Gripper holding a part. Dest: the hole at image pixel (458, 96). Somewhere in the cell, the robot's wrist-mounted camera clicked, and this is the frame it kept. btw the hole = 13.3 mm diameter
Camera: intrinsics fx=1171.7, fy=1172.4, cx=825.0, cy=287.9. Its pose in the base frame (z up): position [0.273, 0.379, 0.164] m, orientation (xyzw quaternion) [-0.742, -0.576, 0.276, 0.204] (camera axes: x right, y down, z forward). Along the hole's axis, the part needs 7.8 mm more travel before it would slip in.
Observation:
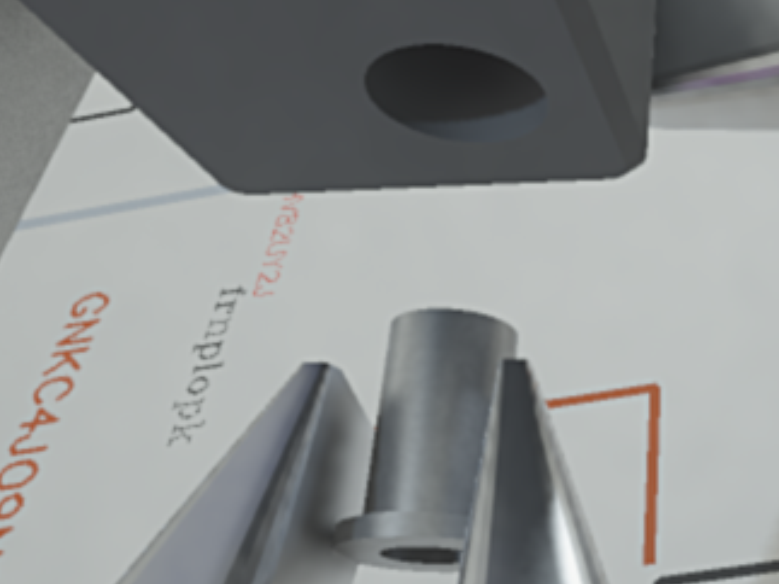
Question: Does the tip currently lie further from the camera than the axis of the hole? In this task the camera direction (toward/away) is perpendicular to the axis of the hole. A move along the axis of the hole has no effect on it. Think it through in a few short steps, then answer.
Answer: Tip at (455, 332), hole at (458, 96)
Gap along the axis ≈ 7.8 mm
Pushed straight in, it lands at (464, 256)
Its miss has a component of 155.4 px further from the camera
Scale that way ≈ 5.48 px/mm
Offset = 155.4 / 5.48 = 28.4 mm
Answer: Yes

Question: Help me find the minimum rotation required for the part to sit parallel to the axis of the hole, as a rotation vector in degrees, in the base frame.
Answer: [0, 0, 0]

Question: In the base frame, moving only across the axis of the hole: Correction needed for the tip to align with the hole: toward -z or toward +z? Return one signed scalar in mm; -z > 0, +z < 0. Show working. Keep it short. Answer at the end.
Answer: Move to the right ≈ -2.1 mm, along [0.07, 0.88, -0.47]
Move further from the camera ≈ -28.4 mm, along [-0.33, -0.43, -0.84]
z: -2.1 × -0.47 + -28.4 × -0.84 = 24.8 mm
Answer: -24.8

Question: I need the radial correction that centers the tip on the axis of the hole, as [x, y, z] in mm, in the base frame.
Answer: [9.1, 10.3, 24.9]

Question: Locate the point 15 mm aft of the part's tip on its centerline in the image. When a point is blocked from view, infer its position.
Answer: (436, 489)

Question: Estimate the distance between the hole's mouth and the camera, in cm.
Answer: 9.3 cm

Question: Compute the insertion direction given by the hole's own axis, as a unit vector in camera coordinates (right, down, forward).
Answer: [-0.02, -0.91, 0.41]
